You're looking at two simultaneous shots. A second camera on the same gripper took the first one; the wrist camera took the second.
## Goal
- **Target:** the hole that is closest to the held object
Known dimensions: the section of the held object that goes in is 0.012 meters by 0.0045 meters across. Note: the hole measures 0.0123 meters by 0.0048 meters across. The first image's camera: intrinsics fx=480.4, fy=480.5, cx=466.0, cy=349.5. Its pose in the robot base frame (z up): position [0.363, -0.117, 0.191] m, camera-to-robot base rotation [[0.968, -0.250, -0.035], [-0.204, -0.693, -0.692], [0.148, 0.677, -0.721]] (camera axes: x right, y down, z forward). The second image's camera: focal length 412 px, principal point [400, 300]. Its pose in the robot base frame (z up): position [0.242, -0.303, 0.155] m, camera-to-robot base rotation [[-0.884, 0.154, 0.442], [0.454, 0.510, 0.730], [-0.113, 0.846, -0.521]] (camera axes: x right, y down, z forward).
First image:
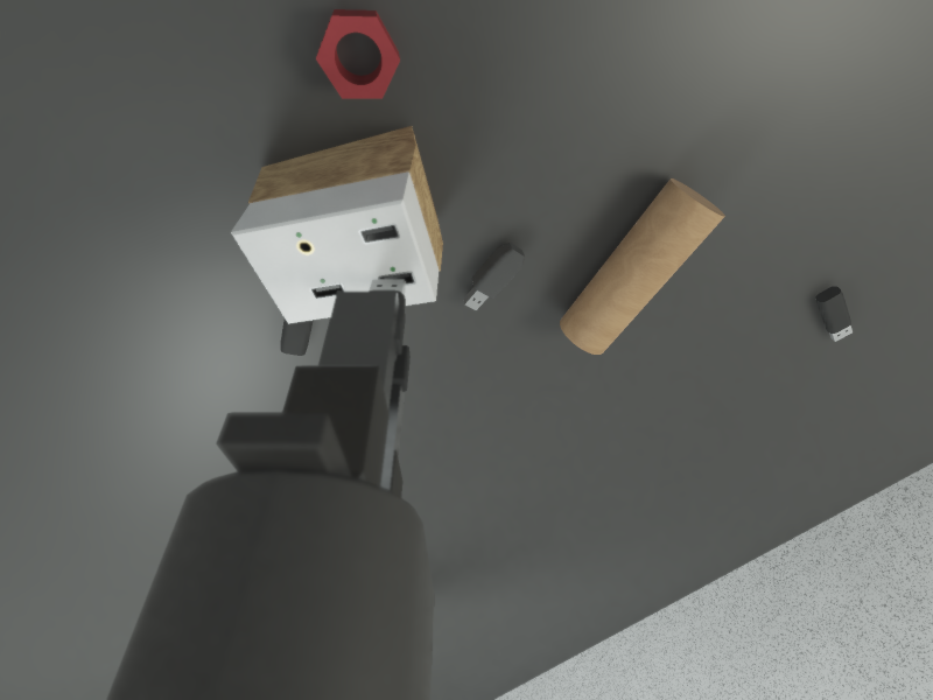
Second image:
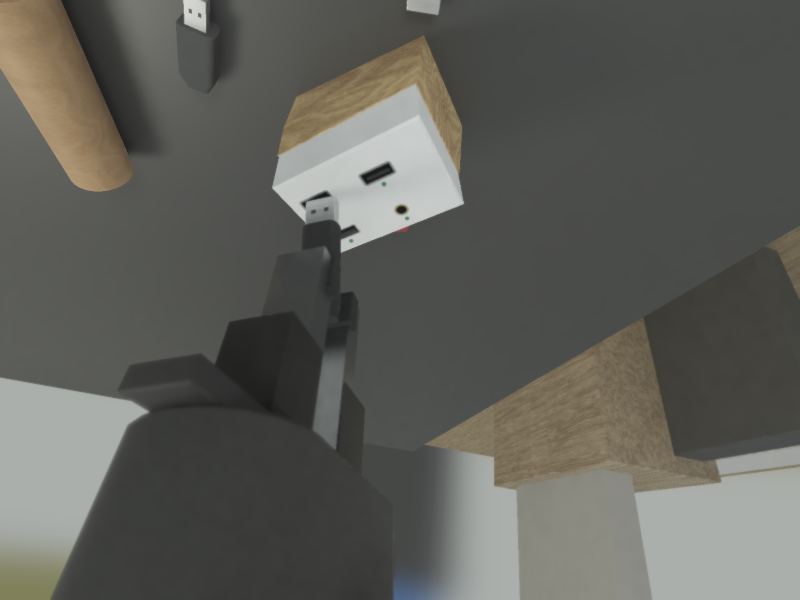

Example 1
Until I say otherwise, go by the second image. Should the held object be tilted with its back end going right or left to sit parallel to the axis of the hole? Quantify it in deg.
4 deg left
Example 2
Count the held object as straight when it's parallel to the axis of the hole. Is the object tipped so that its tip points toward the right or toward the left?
Its tip points toward the left.
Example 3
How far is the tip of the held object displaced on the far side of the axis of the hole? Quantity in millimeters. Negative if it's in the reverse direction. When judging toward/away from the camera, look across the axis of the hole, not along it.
-1.9
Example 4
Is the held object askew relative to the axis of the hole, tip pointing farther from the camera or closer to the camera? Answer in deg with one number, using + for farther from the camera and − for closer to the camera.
-10
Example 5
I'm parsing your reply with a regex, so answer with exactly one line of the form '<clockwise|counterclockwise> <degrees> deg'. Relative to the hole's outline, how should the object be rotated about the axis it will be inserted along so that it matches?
counterclockwise 12 deg
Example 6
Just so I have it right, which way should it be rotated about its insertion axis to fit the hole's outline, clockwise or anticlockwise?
Anticlockwise
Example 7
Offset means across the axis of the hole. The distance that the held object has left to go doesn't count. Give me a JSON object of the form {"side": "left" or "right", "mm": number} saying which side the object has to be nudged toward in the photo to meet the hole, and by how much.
{"side": "left", "mm": 2.2}
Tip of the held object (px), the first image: [389, 284]
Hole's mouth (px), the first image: [397, 280]
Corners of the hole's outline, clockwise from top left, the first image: [379, 277], [411, 272], [414, 282], [383, 287]
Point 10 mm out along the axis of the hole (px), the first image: [393, 297]
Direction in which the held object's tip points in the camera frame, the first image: [-0.02, -0.56, 0.83]
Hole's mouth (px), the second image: [316, 201]
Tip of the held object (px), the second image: [322, 201]
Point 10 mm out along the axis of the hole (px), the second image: [314, 218]
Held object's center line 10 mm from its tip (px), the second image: [322, 222]
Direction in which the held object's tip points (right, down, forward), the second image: [-0.05, -0.91, 0.42]
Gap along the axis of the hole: 1.9 mm
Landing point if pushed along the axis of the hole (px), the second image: [323, 198]
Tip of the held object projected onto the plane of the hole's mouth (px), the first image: [389, 281]
